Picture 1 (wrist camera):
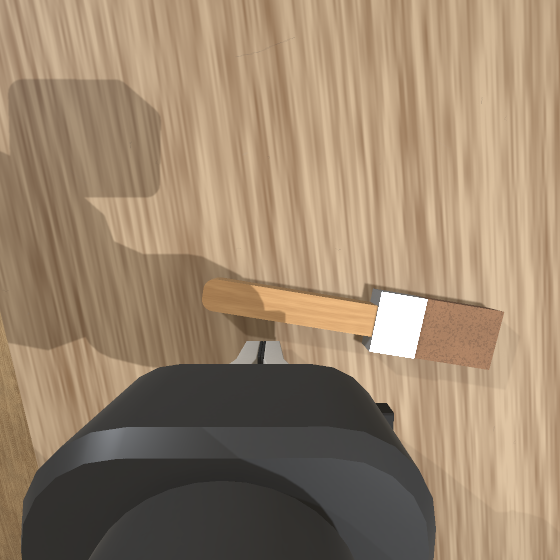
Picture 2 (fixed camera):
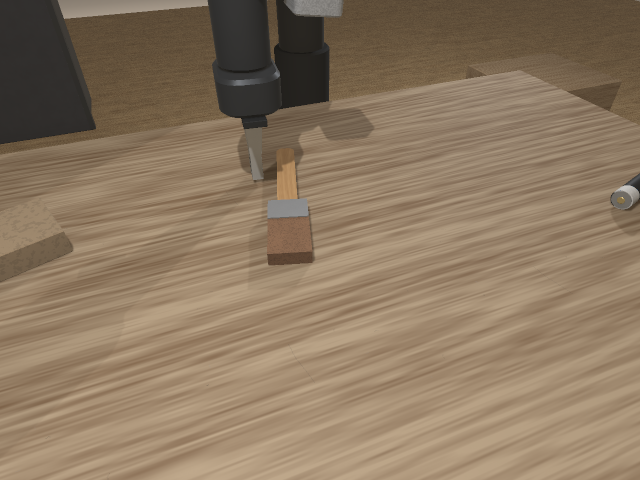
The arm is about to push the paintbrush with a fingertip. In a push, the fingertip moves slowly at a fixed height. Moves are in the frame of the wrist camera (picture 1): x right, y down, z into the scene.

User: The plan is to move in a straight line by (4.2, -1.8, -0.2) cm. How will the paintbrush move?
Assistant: It slides, and turns clockwise by about 10° (seen from above).

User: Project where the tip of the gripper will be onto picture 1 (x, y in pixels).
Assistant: (334, 319)

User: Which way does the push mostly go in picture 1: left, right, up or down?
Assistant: right

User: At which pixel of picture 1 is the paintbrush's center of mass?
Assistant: (368, 318)

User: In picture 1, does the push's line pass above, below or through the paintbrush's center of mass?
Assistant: Above it

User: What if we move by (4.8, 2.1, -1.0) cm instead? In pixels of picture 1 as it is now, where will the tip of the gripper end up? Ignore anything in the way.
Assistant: (347, 391)

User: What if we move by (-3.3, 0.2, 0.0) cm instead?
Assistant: (208, 352)

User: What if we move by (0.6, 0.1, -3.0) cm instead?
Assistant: (271, 369)
